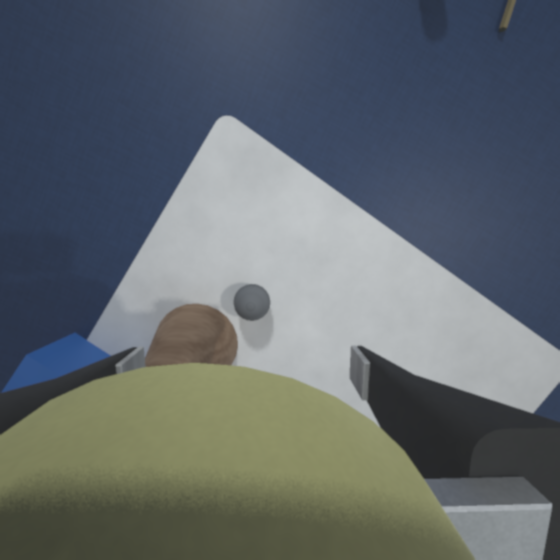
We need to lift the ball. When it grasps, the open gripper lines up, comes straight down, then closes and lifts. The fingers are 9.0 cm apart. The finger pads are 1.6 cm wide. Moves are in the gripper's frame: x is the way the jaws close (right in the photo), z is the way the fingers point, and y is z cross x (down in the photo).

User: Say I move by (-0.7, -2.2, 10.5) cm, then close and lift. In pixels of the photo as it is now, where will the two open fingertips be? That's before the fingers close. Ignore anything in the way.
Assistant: (197, 279) and (305, 279)

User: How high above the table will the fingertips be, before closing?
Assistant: 1.8 cm

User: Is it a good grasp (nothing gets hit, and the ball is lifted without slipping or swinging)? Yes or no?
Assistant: No

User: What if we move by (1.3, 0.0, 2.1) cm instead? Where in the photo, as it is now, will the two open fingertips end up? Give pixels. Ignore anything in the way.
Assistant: (190, 344) and (361, 342)

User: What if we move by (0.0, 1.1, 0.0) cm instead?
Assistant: (147, 386) and (348, 383)

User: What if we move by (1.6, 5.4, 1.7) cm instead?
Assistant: (199, 442) and (365, 439)

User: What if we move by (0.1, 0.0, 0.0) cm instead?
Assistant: (147, 363) and (351, 361)

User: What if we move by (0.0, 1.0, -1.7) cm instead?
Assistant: (125, 408) and (361, 404)

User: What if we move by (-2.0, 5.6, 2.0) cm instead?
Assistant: (134, 443) and (299, 440)

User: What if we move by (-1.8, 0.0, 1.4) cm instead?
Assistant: (121, 350) and (305, 349)

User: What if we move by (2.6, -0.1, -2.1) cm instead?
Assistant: (191, 387) and (438, 384)
